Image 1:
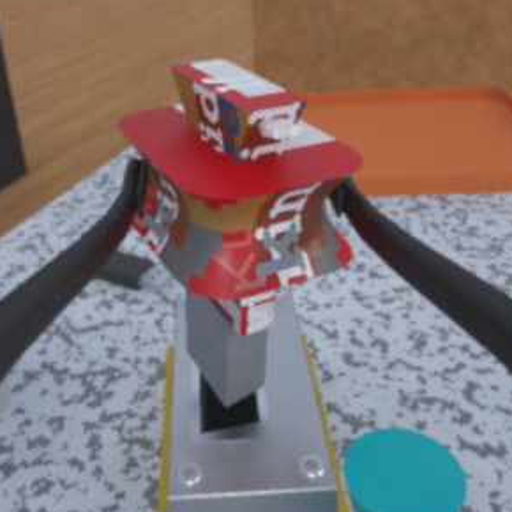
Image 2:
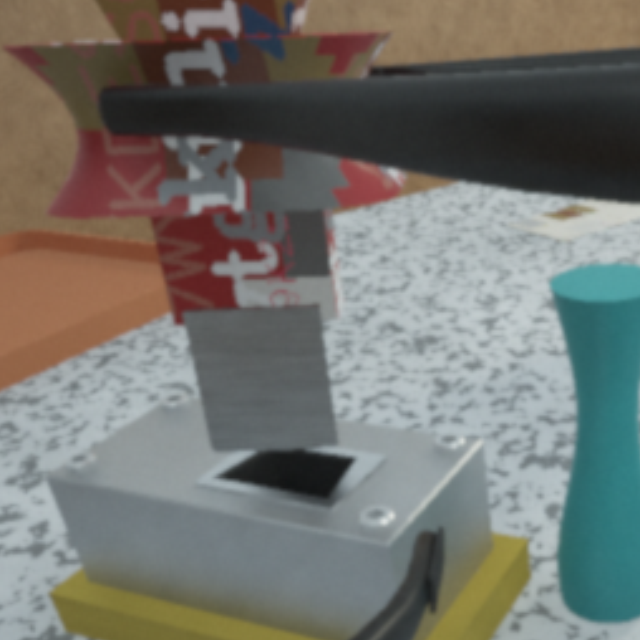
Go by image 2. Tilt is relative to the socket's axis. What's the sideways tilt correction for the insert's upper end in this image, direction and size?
Left, 3°

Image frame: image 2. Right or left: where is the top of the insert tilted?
right

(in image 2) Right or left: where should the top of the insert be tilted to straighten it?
left

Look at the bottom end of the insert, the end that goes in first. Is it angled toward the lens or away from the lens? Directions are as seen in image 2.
toward

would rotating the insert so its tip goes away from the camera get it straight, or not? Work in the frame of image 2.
yes

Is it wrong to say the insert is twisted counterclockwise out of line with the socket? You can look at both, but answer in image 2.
No
